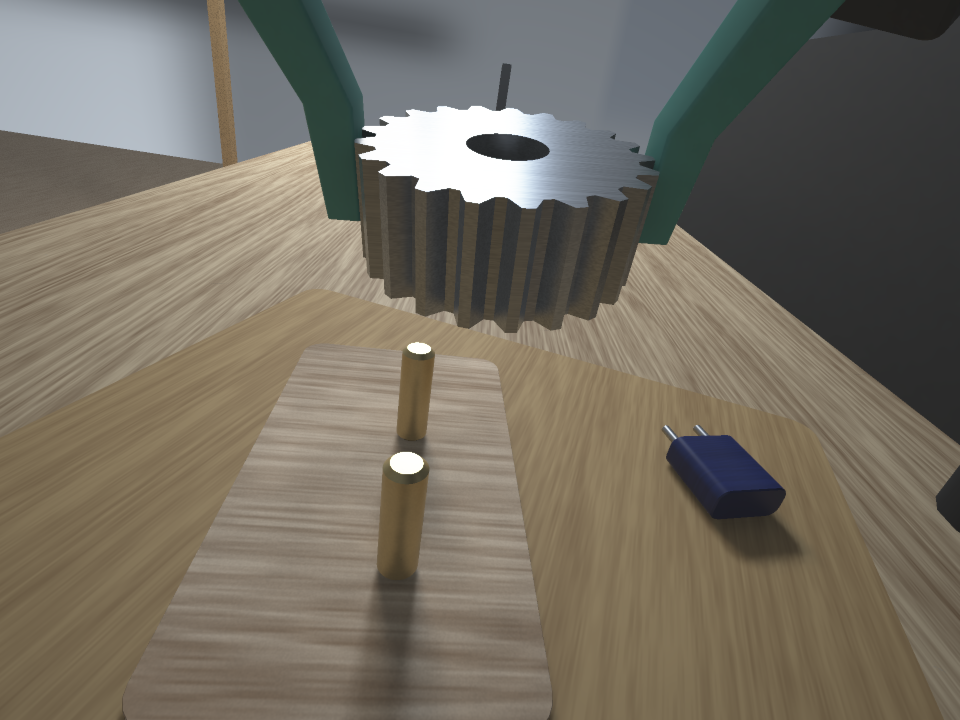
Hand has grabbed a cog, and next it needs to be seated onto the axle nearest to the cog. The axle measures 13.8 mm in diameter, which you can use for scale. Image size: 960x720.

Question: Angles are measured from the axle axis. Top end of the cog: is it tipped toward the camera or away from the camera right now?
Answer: toward

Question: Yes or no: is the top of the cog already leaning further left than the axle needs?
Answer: yes

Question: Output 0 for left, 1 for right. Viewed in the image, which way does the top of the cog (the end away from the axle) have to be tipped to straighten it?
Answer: 1

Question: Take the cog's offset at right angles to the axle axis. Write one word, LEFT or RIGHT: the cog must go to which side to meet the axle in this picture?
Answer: LEFT

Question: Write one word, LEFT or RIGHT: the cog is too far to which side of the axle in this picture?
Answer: RIGHT

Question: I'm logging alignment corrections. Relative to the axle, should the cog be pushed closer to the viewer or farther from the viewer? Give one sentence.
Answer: It should be pushed farther from the viewer.
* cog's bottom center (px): (495,254)
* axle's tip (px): (406,462)
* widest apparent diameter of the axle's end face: 33 px
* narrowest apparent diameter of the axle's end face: 22 px
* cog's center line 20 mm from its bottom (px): (506,154)
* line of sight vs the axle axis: 49°
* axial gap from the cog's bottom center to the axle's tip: 70.6 mm
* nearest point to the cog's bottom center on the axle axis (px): (428,225)
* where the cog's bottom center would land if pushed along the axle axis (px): (455,507)
